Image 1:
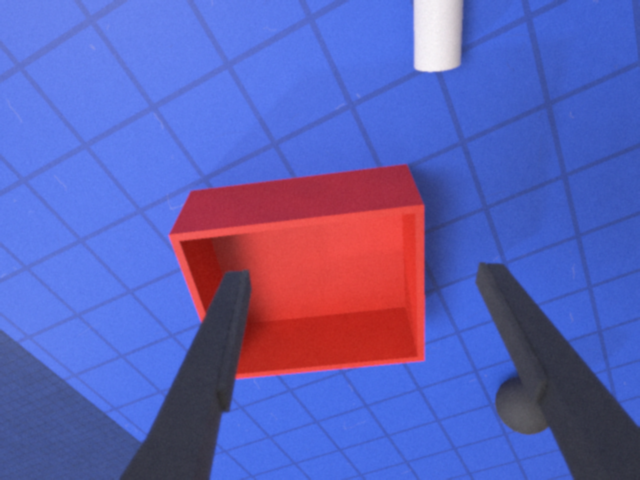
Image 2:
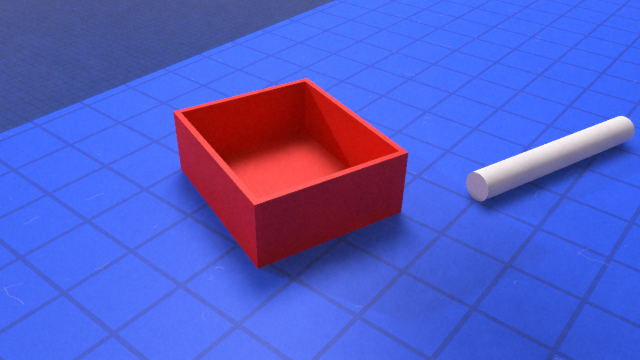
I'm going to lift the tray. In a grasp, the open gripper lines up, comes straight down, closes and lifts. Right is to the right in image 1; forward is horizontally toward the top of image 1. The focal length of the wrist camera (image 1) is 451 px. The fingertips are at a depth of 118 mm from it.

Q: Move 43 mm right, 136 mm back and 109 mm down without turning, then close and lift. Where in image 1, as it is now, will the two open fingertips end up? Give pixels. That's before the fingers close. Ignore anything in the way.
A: (357, 341) and (451, 338)

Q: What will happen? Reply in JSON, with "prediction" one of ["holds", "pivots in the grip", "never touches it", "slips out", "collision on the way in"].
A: {"prediction": "collision on the way in"}

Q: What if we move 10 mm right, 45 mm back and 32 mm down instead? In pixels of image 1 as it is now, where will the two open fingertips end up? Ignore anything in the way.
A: (296, 320) and (453, 315)

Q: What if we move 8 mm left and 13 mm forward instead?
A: (213, 235) and (454, 228)

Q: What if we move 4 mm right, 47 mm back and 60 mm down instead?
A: (285, 278) and (422, 274)

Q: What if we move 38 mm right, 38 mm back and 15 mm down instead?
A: (377, 339) and (553, 334)

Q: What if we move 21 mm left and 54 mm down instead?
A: (209, 186) and (372, 181)

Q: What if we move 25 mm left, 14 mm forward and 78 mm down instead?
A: (207, 127) and (359, 122)

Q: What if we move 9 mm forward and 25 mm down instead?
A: (258, 202) and (456, 196)
